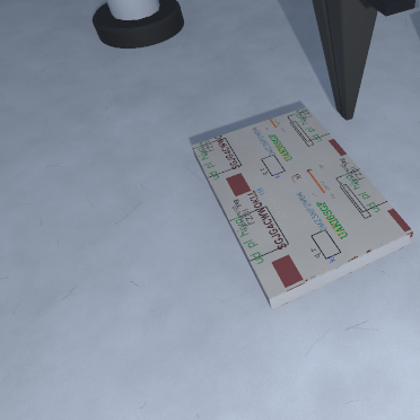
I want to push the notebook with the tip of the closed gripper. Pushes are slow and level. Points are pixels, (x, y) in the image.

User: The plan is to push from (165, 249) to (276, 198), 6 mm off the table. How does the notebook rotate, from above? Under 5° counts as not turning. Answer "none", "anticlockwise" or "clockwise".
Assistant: none
